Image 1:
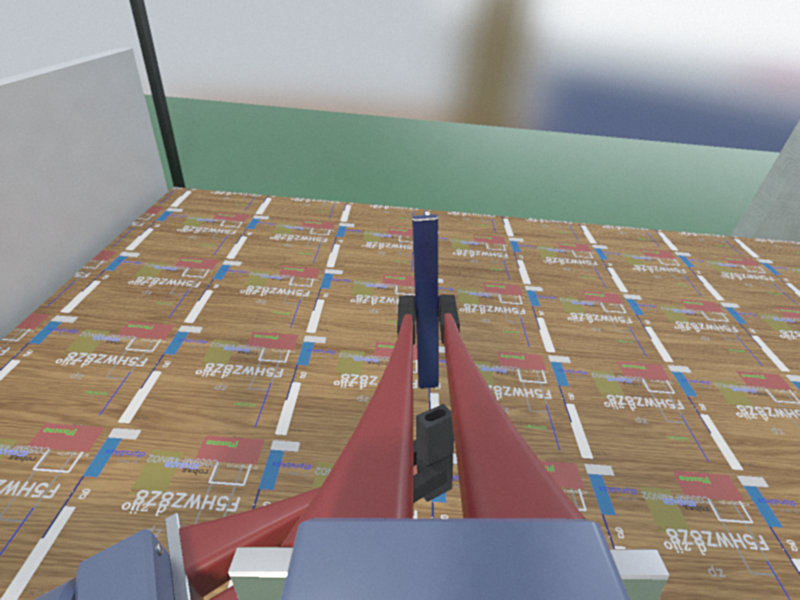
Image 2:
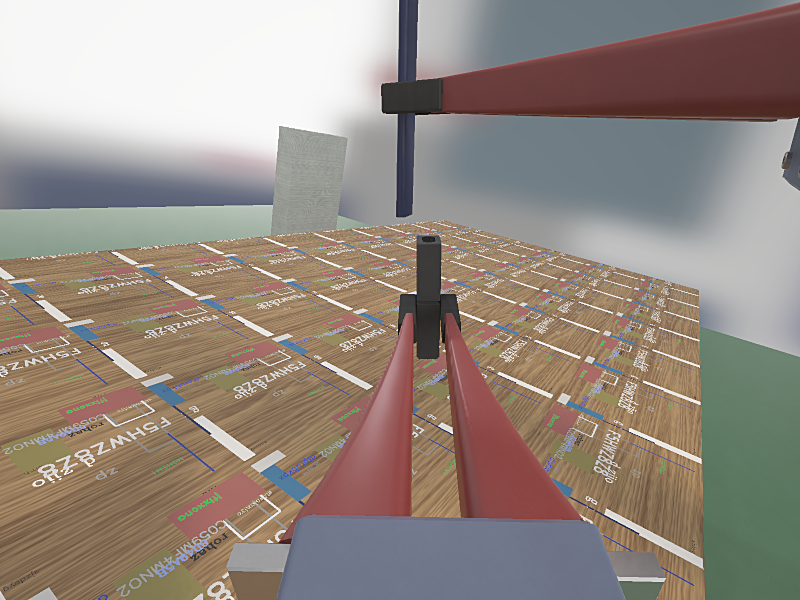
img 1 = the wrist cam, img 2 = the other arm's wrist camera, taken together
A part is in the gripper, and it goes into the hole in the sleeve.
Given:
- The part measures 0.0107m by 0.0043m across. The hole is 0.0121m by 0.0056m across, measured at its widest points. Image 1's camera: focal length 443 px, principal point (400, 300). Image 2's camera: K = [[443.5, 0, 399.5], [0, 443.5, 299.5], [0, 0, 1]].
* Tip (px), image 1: (428, 385)
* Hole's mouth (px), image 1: (435, 415)
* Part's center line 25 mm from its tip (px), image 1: (427, 345)
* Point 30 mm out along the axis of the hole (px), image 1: (436, 366)
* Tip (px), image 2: (404, 215)
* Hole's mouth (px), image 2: (428, 239)
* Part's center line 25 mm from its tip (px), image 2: (405, 155)
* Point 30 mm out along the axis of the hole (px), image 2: (429, 168)
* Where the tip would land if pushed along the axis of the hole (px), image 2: (404, 238)
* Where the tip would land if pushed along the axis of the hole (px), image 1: (428, 400)

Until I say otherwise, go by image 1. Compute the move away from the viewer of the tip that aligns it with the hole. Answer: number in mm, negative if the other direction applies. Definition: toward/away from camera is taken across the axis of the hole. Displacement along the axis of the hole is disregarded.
-10.5

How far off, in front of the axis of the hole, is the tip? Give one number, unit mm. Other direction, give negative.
-10.5

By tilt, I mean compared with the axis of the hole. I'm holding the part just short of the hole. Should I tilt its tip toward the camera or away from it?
Toward the camera.

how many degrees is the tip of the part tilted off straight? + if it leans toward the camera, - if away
-3°

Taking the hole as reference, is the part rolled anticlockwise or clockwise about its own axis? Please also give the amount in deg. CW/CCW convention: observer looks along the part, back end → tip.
Clockwise, 26°

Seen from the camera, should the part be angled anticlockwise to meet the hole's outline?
Yes

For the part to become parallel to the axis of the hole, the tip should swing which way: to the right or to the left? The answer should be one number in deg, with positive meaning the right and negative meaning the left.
-1

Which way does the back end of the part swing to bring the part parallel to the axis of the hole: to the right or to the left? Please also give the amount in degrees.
Right, 1°

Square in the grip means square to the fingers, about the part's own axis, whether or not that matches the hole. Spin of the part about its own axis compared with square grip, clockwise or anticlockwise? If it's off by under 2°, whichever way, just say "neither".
Anticlockwise

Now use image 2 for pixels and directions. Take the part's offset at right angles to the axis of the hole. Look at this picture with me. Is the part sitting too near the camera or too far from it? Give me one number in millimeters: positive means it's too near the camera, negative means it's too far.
-2.9 mm

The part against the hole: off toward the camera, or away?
away
